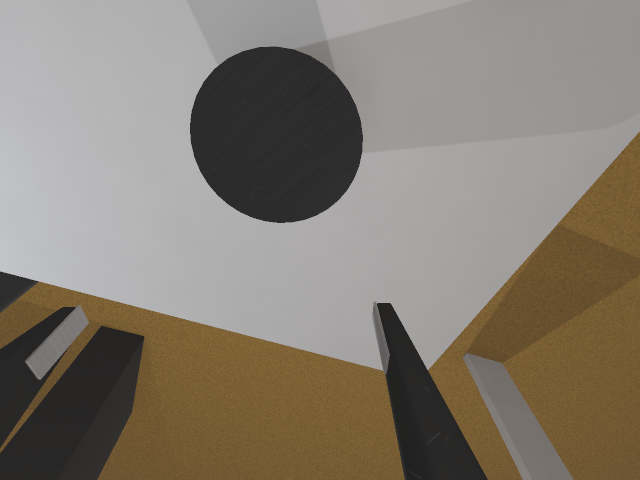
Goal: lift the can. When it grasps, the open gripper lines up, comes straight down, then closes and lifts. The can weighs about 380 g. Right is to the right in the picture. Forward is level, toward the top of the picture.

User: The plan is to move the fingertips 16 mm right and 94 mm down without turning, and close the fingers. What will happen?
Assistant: It slips out as the fingers close.
